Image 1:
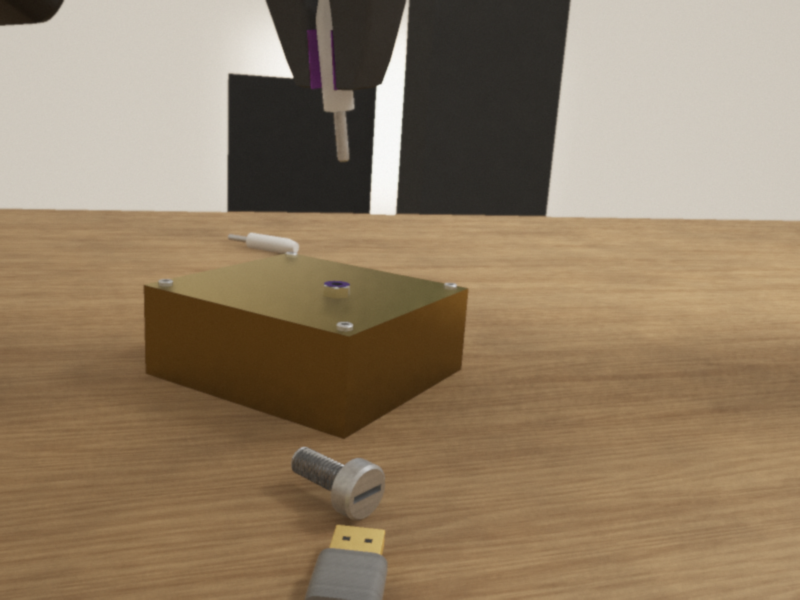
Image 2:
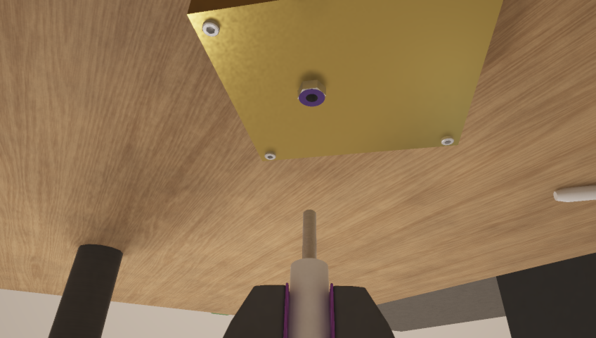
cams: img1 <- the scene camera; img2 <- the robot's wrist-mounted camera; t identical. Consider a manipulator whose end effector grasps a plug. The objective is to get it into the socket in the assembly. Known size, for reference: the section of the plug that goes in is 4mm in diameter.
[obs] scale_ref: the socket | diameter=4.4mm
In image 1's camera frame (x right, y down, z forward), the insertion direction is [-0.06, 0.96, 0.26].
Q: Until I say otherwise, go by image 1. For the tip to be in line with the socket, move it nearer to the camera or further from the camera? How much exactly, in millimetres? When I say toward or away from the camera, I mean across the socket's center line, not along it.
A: 0 mm

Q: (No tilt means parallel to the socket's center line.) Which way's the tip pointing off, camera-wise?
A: Away from the camera.

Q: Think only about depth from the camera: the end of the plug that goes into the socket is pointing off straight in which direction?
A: Away from the camera

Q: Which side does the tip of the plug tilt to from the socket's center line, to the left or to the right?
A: Right
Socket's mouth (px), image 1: (336, 284)
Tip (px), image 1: (343, 160)
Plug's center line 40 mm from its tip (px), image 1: (333, 42)
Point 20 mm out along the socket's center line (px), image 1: (339, 230)
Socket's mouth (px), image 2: (311, 97)
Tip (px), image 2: (309, 211)
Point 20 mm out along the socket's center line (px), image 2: (311, 143)
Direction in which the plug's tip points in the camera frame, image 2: [0.02, -0.74, 0.67]
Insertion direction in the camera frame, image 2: [0.02, -0.85, 0.52]
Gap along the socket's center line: 45 mm
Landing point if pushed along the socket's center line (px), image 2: (310, 98)
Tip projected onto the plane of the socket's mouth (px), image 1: (338, 284)
